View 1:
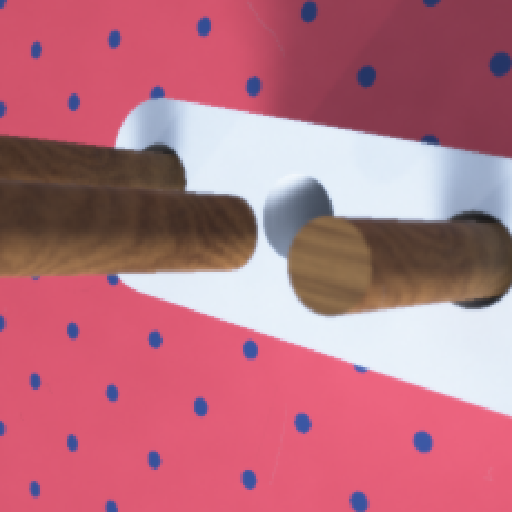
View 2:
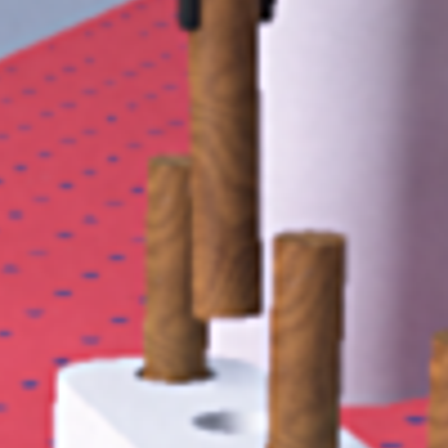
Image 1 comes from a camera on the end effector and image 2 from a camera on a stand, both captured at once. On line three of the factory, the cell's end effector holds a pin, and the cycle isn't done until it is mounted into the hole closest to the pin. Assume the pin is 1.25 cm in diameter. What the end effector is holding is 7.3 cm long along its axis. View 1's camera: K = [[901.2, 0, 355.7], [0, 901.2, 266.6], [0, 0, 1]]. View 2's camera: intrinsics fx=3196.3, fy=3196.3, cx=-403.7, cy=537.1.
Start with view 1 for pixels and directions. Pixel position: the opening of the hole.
(297, 217)
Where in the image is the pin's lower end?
(230, 232)
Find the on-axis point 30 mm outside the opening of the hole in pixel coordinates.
(183, 213)
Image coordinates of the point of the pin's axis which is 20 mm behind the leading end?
(130, 231)
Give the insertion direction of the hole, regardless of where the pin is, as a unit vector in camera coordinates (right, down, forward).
[0.53, -0.02, 0.85]
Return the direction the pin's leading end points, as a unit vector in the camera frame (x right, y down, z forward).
[0.61, -0.02, 0.79]
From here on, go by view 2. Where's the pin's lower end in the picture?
(228, 315)
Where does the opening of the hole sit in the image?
(235, 422)
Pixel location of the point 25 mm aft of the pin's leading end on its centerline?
(226, 176)
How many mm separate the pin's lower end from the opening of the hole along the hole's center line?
20.8 mm
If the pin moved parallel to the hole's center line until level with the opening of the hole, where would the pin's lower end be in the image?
(225, 426)
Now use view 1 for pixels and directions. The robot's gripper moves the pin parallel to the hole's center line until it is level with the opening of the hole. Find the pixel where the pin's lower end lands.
(305, 233)
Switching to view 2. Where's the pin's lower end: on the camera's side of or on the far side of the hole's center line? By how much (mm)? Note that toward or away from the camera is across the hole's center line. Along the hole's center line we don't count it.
3.1 mm to the camera's side
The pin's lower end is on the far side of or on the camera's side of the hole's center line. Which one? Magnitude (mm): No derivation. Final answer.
3.1 mm to the camera's side
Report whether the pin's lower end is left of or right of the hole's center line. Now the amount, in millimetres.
1.6 mm left
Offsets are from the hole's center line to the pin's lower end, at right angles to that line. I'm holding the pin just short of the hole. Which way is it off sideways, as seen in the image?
Left.
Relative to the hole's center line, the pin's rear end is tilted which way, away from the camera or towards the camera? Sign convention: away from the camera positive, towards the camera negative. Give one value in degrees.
5
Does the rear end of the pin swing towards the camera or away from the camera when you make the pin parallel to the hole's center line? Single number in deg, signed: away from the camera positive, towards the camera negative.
-5
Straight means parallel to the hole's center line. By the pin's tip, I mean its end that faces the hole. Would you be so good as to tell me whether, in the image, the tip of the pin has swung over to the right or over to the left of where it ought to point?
It has swung 3° over to the right.
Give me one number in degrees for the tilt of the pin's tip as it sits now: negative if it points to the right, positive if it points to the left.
-3°
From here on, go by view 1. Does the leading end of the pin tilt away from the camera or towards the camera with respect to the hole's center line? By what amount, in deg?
6 degrees towards
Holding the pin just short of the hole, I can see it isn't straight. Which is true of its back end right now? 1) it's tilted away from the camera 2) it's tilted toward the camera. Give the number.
1
